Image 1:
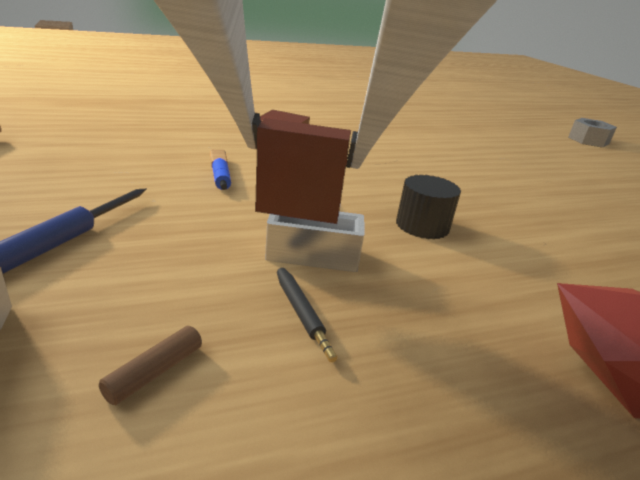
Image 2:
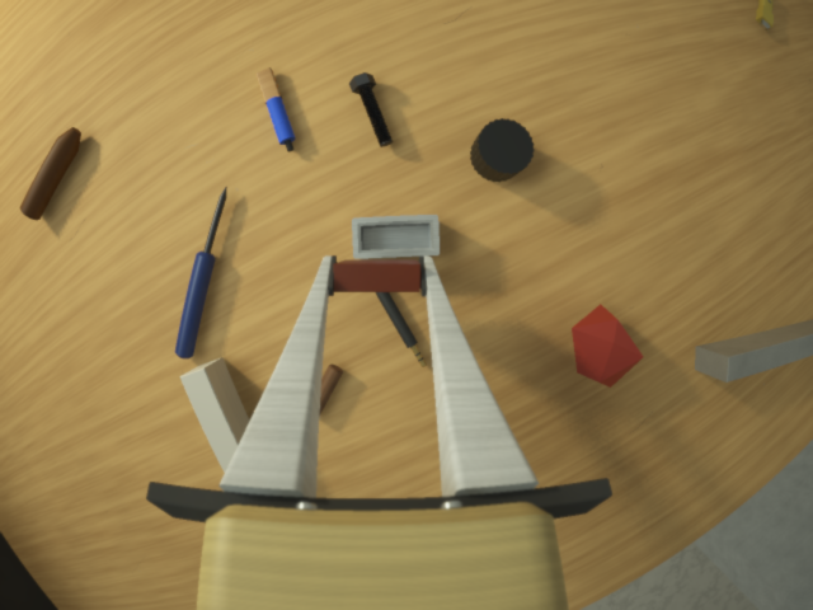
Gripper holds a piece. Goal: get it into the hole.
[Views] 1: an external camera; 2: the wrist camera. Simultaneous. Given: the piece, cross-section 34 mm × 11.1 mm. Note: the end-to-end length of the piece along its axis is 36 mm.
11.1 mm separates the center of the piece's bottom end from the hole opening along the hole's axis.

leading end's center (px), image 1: (298, 211)
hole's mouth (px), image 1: (317, 218)
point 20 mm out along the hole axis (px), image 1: (321, 178)
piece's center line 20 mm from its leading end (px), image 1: (301, 167)
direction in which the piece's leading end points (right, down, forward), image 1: [-0.09, 0.83, 0.55]
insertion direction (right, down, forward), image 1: [-0.10, 0.85, 0.52]
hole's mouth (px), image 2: (395, 236)
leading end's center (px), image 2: (380, 271)
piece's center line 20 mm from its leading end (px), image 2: (378, 274)
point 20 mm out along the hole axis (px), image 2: (395, 234)
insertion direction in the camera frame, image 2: [-0.02, -0.11, 0.99]
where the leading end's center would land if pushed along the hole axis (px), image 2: (381, 270)
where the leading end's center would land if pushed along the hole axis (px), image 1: (295, 234)

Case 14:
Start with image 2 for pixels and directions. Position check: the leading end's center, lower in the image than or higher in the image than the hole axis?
lower

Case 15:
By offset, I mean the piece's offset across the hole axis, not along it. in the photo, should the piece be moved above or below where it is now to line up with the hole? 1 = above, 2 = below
1

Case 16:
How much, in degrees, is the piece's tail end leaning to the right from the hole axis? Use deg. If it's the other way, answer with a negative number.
0

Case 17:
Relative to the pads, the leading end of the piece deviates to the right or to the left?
right

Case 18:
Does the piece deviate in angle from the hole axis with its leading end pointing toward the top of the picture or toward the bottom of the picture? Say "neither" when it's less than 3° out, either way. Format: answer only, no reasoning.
neither
